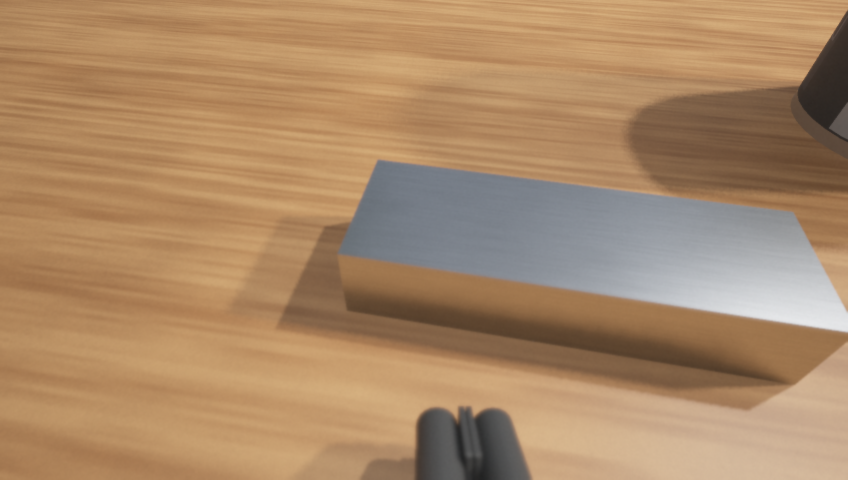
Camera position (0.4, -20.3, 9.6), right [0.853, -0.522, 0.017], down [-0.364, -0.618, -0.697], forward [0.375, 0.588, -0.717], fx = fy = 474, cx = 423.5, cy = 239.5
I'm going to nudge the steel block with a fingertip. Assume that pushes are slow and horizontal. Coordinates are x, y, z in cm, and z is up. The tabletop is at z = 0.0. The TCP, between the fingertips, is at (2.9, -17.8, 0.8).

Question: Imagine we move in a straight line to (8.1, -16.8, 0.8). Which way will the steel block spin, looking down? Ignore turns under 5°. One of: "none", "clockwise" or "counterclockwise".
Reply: counterclockwise

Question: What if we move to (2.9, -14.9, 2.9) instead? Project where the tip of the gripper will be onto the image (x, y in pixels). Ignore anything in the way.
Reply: (383, 264)
